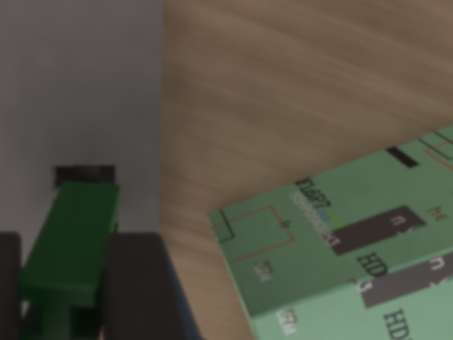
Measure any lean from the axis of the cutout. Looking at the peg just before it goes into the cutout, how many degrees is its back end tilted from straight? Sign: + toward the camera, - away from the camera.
+4°
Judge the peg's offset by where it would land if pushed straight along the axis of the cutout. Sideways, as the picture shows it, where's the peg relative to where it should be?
Too far right
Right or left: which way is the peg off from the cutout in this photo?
It's off to the right.
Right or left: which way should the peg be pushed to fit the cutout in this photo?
It should be pushed to the left.
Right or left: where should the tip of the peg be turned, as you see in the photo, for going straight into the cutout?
left
